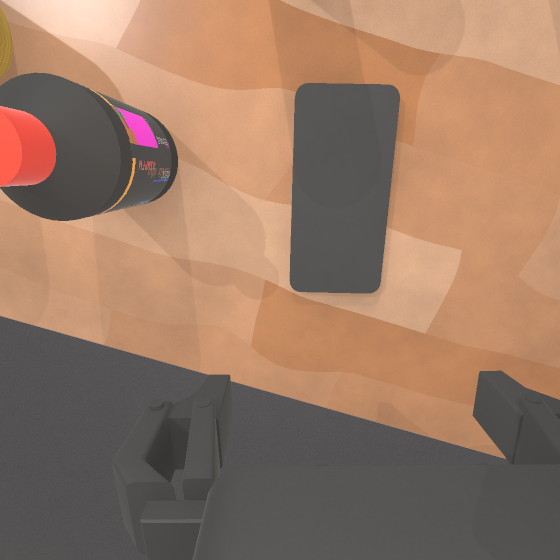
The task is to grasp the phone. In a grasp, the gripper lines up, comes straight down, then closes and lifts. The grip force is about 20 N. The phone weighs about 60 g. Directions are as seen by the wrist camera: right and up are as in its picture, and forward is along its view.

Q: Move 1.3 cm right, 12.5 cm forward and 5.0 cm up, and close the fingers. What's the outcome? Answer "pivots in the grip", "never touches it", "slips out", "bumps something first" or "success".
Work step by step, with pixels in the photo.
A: Open fingertips: (272, 273) and (399, 270)
Their height above the table: 0.5 cm
Way in: clear.
The fingers overlap it by 0.4 cm from their tips.
Width at the pads: 6.6 cm
Once gripped, the pads press on it head-on.
Weight: about 60 g
Center of mass: (339, 196), 5.4 cm horizontally from the middle of where it's gripped
The pads can hold that.
Answer: success
